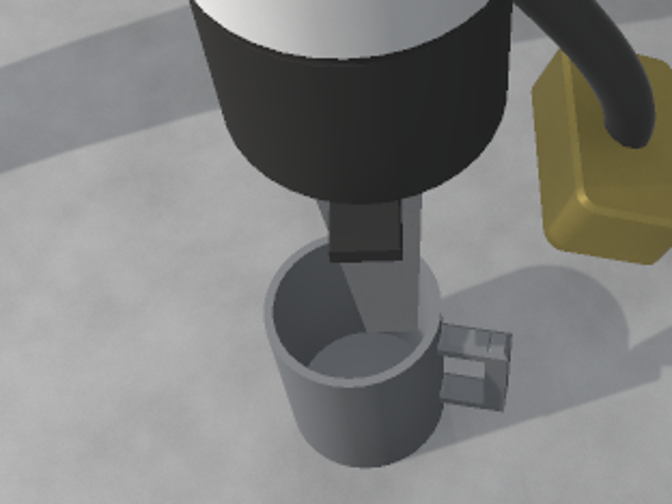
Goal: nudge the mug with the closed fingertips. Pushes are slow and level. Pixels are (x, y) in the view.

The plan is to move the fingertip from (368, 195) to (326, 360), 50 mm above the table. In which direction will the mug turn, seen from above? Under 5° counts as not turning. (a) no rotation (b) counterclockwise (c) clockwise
b
